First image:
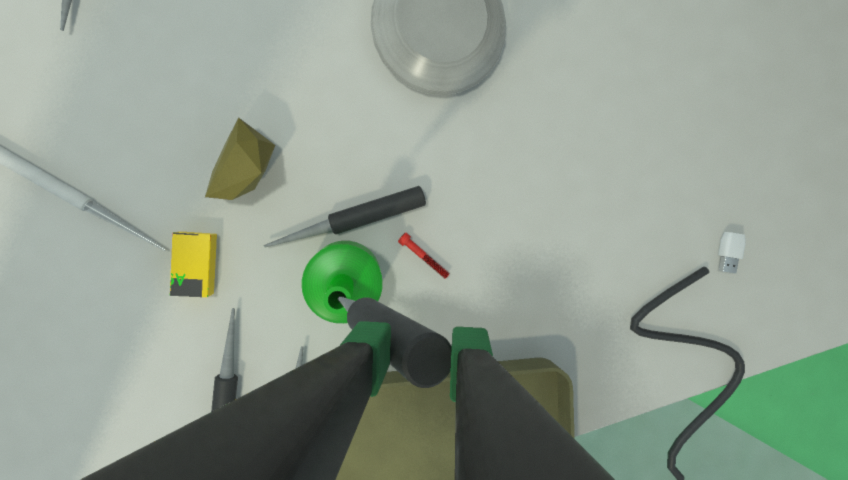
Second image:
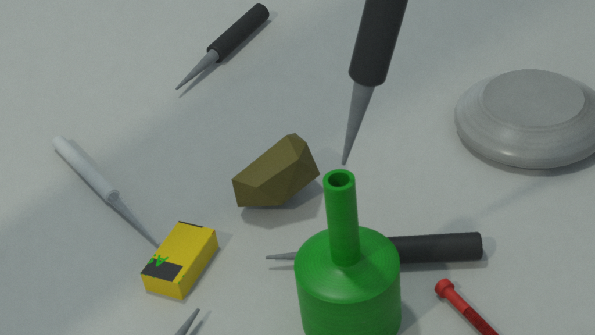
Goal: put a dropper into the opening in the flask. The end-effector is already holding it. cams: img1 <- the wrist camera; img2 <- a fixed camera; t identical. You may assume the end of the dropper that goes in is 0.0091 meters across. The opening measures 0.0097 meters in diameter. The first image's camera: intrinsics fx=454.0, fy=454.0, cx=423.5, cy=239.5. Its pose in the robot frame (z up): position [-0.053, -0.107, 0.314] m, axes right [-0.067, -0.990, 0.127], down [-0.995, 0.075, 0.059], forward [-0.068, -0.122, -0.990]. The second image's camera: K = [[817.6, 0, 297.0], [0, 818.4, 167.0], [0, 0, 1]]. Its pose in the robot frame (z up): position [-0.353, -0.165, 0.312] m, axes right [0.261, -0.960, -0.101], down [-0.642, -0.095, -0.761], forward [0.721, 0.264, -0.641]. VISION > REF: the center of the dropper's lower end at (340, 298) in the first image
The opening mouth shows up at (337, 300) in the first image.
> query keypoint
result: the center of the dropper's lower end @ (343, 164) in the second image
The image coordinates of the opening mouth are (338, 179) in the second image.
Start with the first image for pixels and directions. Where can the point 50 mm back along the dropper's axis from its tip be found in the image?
(366, 316)
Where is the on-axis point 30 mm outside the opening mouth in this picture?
(333, 312)
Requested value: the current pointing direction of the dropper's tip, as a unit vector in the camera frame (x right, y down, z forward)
[-0.38, -0.02, 0.93]
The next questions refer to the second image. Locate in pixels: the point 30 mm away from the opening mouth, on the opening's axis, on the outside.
(333, 124)
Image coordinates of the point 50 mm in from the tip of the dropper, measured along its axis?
(368, 70)
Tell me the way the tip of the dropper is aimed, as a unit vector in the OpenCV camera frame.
[-0.15, 0.72, 0.68]
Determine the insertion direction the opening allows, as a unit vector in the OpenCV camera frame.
[0.10, 0.76, 0.64]
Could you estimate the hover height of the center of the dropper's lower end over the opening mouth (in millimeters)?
7.4 mm
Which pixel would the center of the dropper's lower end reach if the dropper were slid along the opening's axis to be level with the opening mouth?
(344, 177)
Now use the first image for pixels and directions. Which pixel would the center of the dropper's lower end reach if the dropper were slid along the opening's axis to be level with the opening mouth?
(341, 295)
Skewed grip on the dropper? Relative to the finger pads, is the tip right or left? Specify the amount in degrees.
left, 26 degrees
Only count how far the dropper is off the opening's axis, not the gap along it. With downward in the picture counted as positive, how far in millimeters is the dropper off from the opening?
-2.1 mm
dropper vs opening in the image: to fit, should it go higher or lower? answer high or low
low
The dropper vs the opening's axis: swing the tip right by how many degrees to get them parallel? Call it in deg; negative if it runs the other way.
15
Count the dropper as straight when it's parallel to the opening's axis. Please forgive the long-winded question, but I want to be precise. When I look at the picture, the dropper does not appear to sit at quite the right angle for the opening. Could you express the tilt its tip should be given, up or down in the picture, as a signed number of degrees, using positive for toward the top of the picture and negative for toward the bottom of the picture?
+2°
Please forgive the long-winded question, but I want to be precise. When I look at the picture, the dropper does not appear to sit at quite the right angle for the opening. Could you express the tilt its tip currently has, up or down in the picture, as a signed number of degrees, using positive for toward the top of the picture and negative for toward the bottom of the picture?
-2°
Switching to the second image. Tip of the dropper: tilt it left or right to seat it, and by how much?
Right by 15°
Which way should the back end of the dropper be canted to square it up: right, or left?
It should be canted left.
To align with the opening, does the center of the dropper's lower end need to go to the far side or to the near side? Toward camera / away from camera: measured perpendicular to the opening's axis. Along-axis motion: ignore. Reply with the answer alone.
near side
